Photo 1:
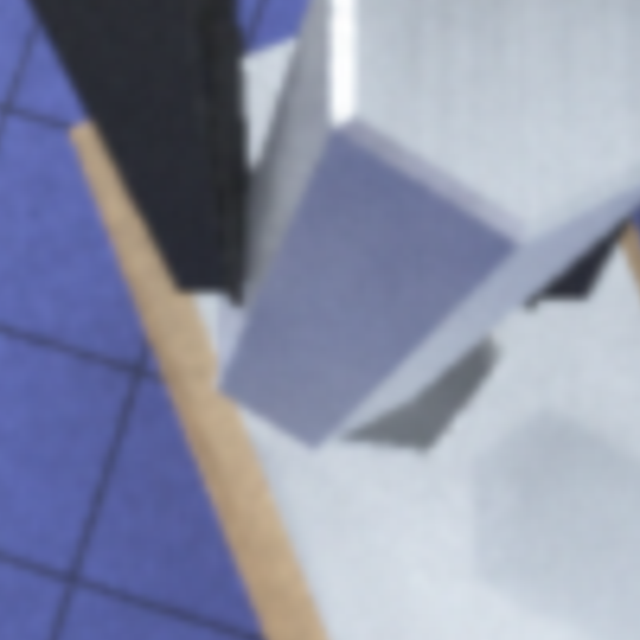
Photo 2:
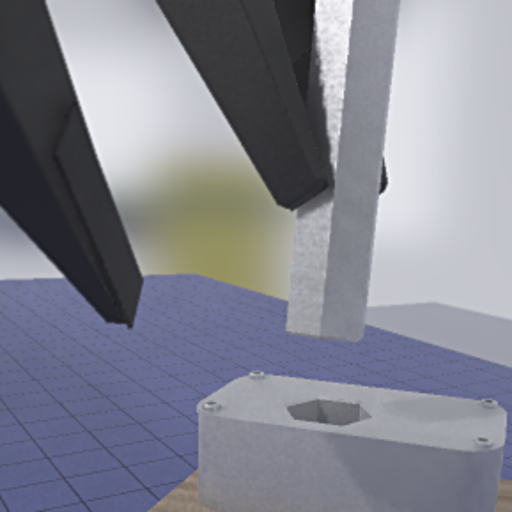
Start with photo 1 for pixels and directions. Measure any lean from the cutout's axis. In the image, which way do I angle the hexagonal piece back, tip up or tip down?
Tip up
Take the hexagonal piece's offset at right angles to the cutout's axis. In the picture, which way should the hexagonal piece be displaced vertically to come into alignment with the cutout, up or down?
Up
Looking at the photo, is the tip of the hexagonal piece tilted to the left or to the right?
To the left.
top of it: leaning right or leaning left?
right
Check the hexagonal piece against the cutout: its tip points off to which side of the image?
Left
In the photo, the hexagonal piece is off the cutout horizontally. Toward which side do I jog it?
The right side
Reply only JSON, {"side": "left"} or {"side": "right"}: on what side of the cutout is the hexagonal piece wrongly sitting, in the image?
{"side": "left"}
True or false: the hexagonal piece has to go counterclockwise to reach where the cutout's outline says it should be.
True.
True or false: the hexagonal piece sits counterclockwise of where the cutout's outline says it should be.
False.
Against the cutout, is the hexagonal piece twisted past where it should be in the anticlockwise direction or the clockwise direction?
clockwise
